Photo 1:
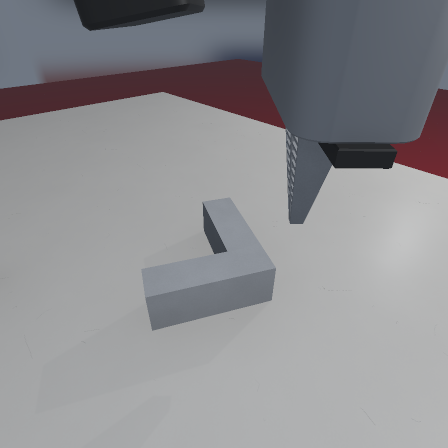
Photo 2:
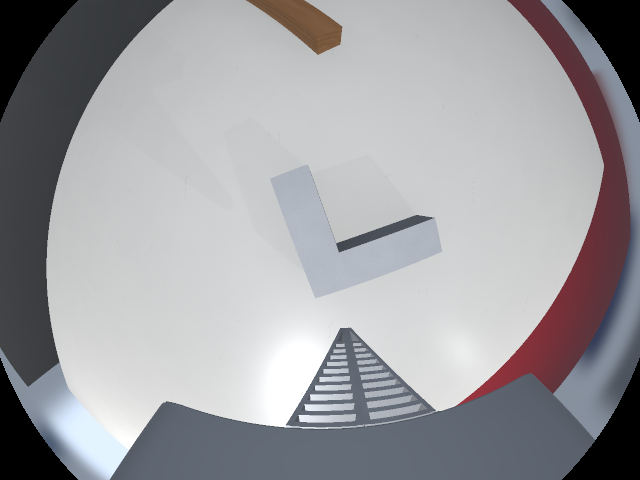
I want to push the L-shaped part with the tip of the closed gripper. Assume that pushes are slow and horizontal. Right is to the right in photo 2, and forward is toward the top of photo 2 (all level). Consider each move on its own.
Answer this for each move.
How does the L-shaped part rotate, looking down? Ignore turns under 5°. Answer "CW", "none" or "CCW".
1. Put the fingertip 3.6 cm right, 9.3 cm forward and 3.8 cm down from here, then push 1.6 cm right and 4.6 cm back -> CW
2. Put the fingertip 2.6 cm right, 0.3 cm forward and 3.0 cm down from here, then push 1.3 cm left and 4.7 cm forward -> CCW
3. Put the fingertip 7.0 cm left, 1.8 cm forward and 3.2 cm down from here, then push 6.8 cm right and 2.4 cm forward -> none
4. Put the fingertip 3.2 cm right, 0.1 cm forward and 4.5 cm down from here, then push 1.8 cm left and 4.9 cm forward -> CCW
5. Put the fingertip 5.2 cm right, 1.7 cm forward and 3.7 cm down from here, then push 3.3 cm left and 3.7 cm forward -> CCW
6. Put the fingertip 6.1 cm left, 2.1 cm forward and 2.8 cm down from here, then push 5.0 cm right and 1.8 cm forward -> none
